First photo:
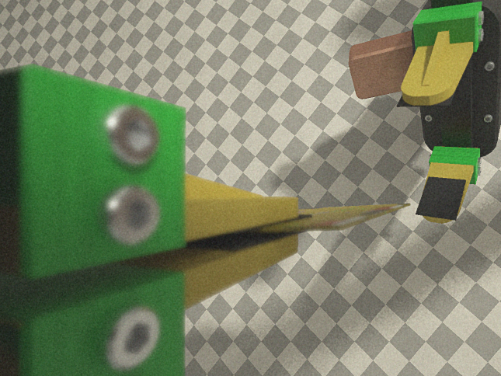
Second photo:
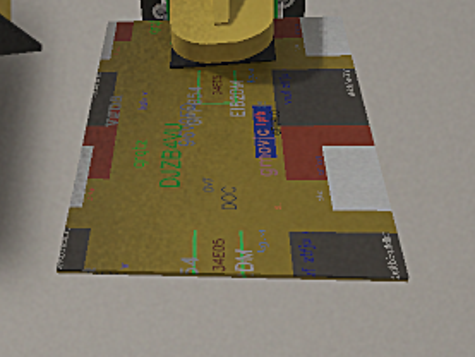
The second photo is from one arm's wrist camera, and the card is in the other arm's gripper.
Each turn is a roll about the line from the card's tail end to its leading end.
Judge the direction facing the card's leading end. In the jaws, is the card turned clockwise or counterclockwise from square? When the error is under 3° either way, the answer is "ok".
clockwise
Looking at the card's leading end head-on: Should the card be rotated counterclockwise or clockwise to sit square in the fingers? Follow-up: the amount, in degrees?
4.0° counterclockwise
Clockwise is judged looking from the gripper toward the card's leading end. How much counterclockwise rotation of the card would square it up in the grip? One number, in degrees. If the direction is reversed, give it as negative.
-4.0
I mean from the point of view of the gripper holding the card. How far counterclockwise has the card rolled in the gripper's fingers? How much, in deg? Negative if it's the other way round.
4.0
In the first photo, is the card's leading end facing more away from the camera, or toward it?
away
